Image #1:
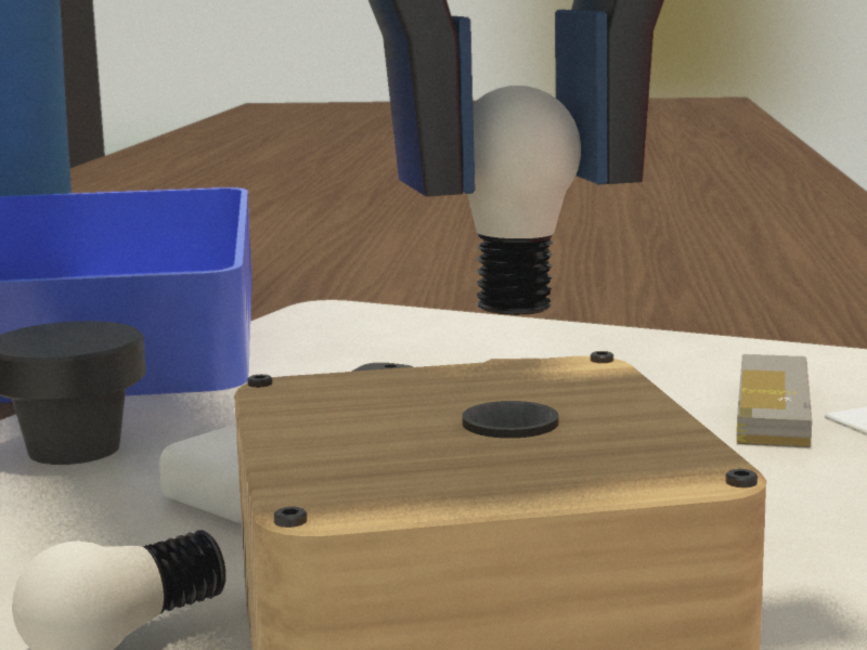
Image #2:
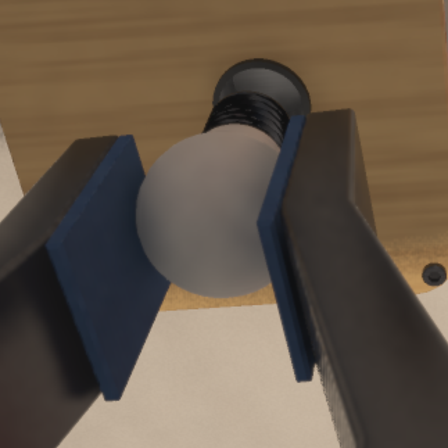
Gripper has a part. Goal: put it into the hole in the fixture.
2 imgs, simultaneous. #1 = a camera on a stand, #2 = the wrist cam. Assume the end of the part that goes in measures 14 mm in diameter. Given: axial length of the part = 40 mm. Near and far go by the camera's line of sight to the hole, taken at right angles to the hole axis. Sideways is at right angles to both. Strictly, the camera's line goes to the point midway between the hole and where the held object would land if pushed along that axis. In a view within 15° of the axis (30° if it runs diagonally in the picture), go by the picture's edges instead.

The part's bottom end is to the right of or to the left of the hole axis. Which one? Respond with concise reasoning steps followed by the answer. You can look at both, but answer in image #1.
Leading end at (513, 307), hole at (510, 414)
Gap along the axis ≈ 19.2 mm
Pushed straight in, it lands at (514, 407)
Its miss has a component of 4.3 px to the right
Scale that way ≈ 5.41 px/mm
Offset = 4.3 / 5.41 = 0.8 mm
Final answer: right
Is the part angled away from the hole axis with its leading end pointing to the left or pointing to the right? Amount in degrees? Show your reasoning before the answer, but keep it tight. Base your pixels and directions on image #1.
Leading end at (513, 307)
30 mm back along its center line: (517, 143)
If it were straight, that would be at (512, 143)
The difference has a component of 4.6 px to the right
At about 5.62 px/mm, that's 4.6 / 5.62 = 0.8 mm
Its back end leans asin(0.8 / 30) = 2° that way, so its leading end points to the left
Final answer: left, 2 degrees
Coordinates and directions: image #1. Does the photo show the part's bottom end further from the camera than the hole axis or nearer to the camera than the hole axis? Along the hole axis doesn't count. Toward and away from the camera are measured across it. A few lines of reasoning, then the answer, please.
Image #1: leading end at (513, 307), hole at (510, 414)
Image #2: leading end at (250, 128), hole at (261, 107)
Let g be the gap along the axis, d the offset away from image #1's camera, and s the offset to the right in image #1
s ≈ 0.8 mm
In image #1 it looks 19.7 mm out along the axis: 0.95 g + 0.3 d = 19.7
In image #2 it looks 3.8 mm out along the axis: 0.42 g - 0.88 d - 0.23 s = 3.8
Solving: g = 19.3 mm, d = 4.7 mm
Final answer: further
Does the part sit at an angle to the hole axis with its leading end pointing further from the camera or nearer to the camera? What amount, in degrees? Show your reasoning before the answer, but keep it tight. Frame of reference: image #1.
If it were straight, the part would be seen about 77° from end-on
It's seen about 77° from end-on
Its back end leans 77 - 77 = 0°
Final answer: 0 degrees
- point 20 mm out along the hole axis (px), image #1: (509, 308)
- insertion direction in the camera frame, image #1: [0.02, 0.97, 0.24]
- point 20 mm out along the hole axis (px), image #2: (243, 155)
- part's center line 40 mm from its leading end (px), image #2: (209, 258)
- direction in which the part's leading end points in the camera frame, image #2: [-0.05, -0.49, 0.87]
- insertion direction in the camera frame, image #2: [-0.02, -0.50, 0.87]
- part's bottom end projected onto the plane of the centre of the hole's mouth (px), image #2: (267, 84)
